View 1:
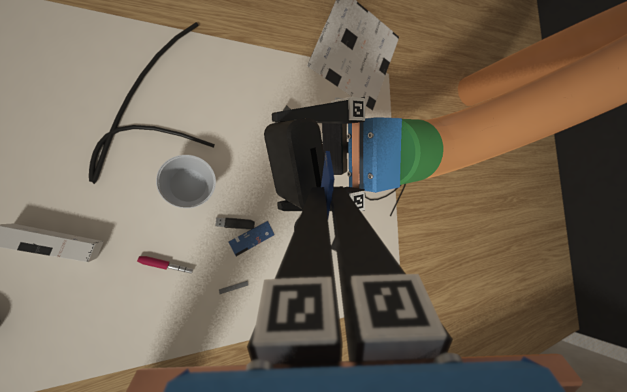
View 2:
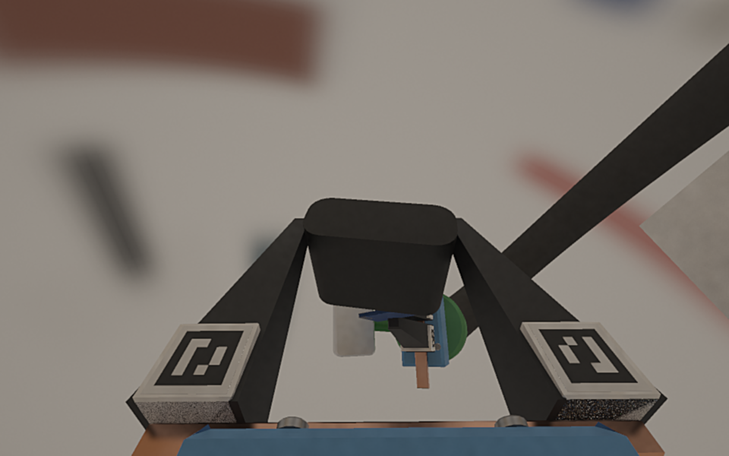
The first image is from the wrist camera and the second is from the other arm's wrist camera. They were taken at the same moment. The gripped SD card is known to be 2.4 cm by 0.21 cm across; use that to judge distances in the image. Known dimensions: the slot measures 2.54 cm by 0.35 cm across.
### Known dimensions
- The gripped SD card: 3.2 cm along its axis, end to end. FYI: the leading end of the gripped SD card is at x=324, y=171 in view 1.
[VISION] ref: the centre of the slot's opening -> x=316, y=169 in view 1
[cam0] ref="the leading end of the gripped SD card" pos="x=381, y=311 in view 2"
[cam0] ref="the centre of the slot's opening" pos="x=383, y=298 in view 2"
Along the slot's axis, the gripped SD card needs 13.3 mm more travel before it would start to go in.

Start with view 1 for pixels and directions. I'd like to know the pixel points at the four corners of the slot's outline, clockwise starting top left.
x=310, y=148, x=315, y=147, x=322, y=188, x=317, y=190
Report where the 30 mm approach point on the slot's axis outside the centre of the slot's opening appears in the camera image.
x=345, y=175
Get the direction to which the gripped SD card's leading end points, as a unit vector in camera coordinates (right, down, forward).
[-0.02, -0.51, 0.86]
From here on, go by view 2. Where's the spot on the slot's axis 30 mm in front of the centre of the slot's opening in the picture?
x=382, y=332
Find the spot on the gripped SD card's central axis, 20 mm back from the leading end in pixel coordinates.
x=392, y=314
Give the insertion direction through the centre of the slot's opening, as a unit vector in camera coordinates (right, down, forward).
[-0.03, -0.75, -0.67]
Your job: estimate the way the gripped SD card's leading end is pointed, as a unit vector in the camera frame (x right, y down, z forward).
[-0.33, -0.34, -0.88]
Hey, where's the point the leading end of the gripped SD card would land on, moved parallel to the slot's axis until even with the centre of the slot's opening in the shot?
x=381, y=295
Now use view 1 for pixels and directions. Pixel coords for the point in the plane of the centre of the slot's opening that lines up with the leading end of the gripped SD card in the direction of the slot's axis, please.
x=313, y=168
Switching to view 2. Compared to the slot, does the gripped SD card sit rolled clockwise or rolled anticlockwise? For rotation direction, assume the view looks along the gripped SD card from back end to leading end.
clockwise
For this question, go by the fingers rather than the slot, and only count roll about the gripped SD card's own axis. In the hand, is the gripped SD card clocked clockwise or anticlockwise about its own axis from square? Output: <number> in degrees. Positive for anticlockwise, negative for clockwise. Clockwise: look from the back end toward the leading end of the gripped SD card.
-8
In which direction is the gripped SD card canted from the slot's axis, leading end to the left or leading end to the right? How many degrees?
16° left
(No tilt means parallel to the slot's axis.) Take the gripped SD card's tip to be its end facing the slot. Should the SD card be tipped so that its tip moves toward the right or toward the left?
Its tip should move toward the right.
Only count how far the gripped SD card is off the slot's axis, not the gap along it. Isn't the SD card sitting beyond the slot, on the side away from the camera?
Yes
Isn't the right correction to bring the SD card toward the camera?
Yes
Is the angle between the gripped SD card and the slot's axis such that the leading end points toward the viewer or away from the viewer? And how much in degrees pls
28° toward
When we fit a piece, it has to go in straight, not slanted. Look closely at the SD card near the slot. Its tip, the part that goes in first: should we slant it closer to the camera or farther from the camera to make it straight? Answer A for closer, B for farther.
B
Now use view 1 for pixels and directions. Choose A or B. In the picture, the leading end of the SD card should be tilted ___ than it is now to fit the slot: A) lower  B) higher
A
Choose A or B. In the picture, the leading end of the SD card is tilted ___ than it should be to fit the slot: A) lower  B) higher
B
